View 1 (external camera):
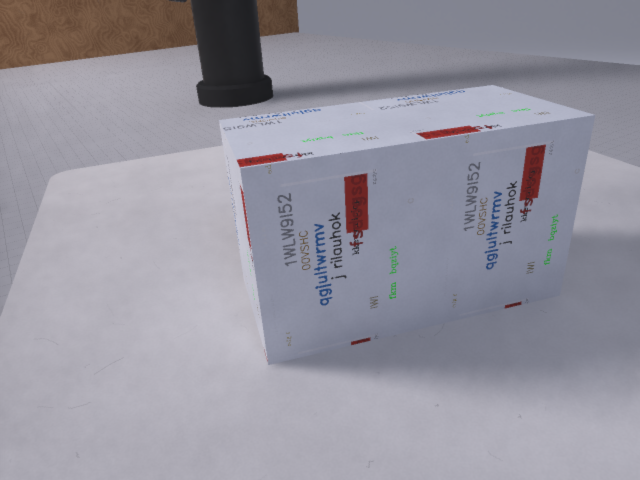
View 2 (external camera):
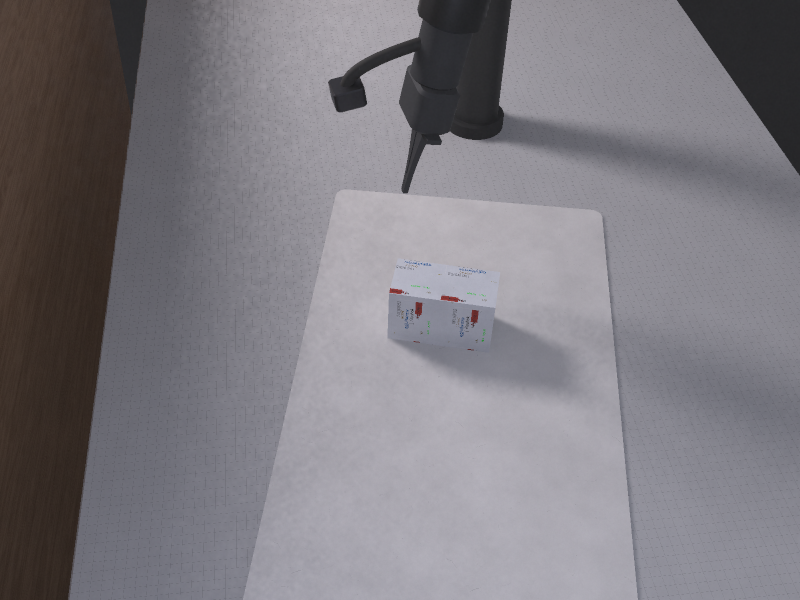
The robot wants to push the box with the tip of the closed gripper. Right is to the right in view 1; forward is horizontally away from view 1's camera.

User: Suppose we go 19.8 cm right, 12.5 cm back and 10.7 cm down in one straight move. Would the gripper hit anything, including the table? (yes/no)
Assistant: yes
